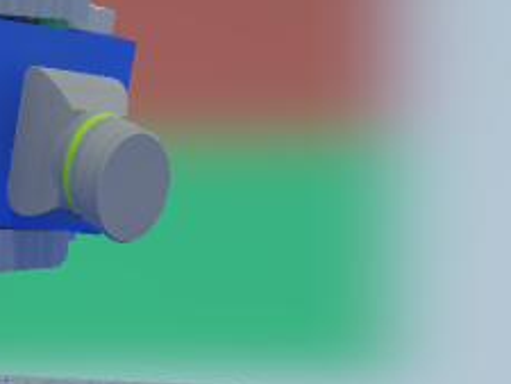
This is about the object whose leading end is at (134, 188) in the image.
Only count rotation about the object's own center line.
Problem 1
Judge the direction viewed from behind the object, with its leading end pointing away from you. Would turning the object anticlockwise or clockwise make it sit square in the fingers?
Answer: clockwise

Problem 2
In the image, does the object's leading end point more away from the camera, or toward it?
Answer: toward

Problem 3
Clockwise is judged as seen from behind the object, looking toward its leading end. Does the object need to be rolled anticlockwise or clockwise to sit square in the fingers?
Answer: clockwise

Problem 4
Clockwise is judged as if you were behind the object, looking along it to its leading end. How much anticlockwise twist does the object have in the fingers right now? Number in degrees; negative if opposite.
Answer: 4.9
